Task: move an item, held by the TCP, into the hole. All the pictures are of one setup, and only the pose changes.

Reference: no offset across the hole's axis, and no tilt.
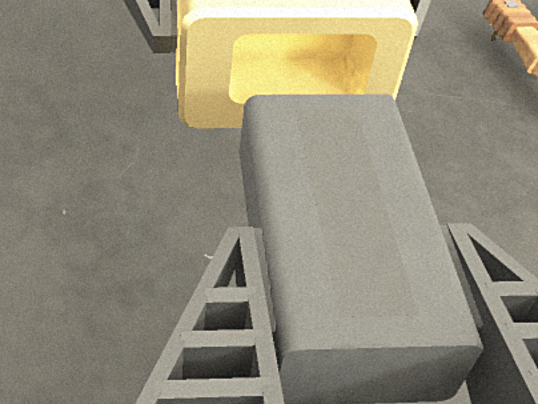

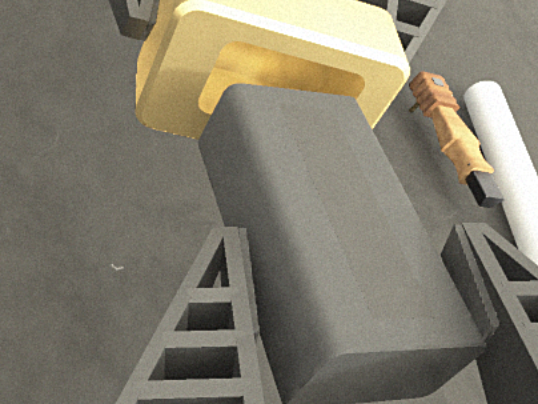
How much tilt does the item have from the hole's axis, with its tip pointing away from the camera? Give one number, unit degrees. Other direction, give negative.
-6.7

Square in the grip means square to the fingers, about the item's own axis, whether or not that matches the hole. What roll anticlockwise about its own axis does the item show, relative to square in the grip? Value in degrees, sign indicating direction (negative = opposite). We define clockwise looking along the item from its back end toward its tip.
-18.8

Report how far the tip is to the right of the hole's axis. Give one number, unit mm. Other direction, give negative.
-1.6
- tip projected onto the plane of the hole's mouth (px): (274, 100)
